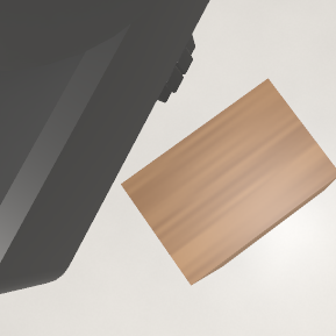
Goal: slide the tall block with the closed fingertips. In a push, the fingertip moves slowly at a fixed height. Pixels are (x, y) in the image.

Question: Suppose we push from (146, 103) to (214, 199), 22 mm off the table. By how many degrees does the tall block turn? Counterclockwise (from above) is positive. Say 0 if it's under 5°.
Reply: 28
